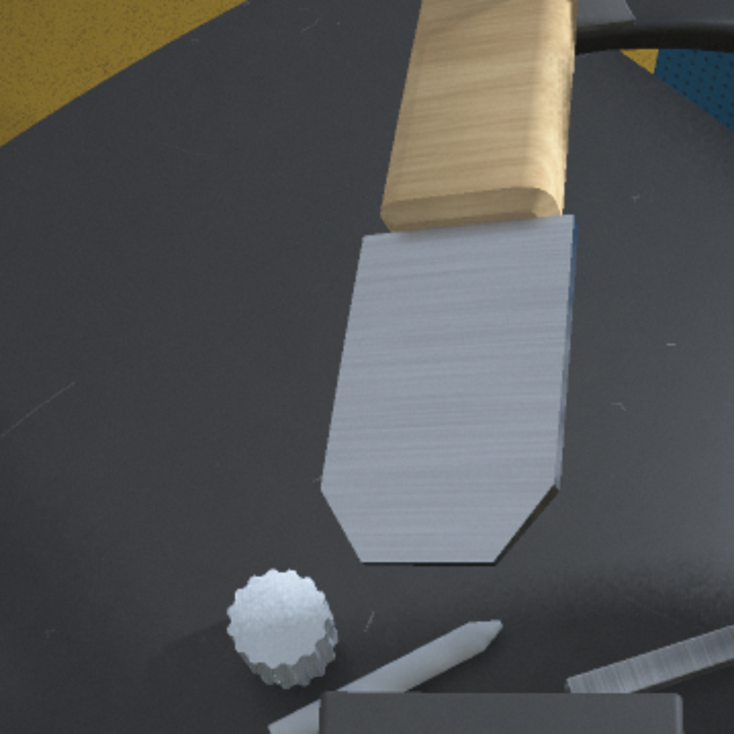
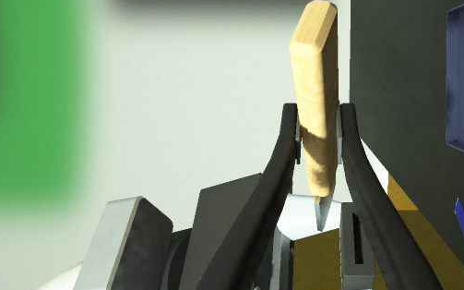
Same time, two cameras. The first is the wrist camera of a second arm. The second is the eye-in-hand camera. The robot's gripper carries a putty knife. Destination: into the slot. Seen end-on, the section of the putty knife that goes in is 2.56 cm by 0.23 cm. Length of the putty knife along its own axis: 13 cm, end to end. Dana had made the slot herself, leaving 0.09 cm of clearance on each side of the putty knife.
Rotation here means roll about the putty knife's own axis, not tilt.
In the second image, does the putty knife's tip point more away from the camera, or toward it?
away
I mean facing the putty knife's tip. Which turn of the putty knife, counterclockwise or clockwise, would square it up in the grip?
clockwise
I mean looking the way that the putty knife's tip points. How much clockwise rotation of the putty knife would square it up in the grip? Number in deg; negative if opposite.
-16
